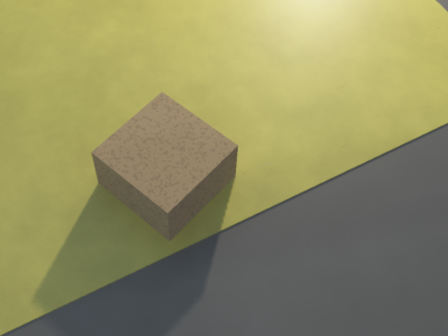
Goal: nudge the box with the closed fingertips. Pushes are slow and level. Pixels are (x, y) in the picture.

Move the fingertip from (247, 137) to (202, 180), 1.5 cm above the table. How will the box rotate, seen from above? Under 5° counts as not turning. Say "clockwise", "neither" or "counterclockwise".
clockwise
